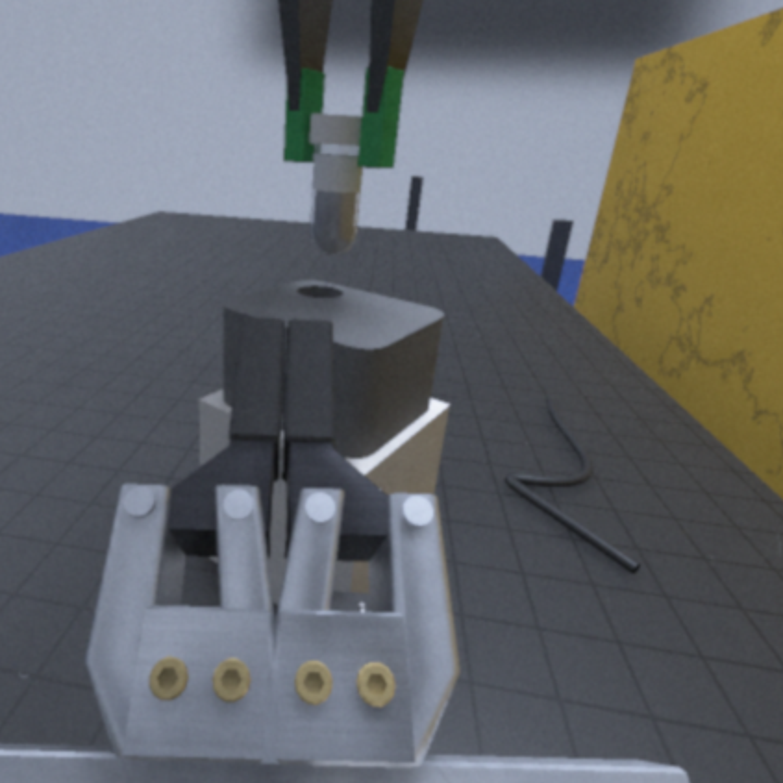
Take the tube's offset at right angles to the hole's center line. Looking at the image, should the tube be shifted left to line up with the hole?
Yes
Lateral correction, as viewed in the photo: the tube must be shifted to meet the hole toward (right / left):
Left
